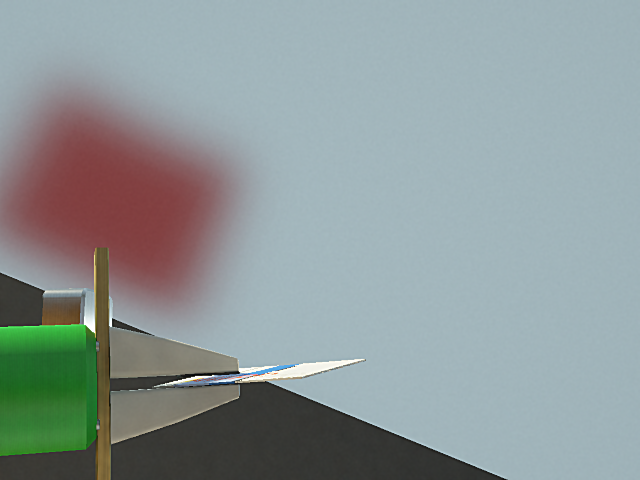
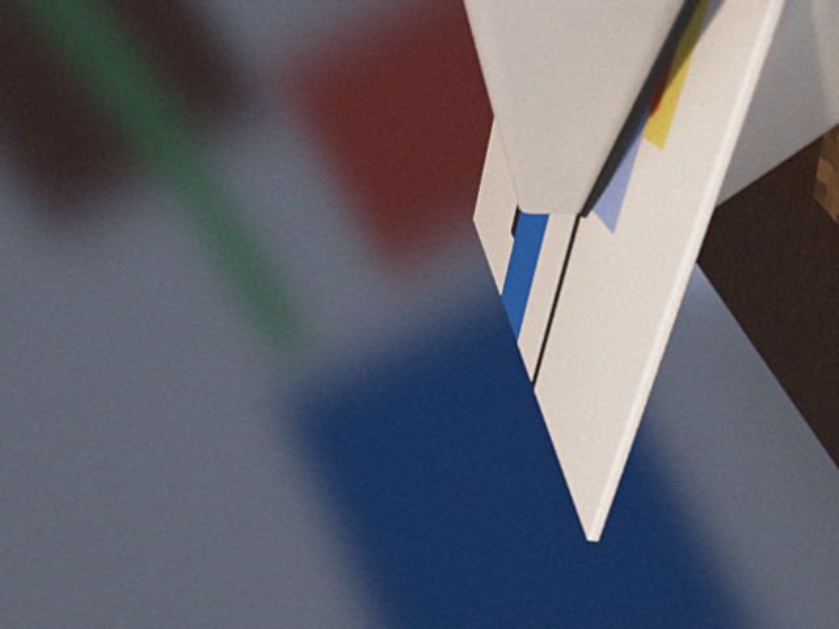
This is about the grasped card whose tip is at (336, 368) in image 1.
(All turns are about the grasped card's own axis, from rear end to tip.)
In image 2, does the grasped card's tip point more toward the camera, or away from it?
away
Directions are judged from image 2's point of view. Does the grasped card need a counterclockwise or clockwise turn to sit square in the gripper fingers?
counterclockwise
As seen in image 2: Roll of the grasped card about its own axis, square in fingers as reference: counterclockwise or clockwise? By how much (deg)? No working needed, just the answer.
clockwise, 7°
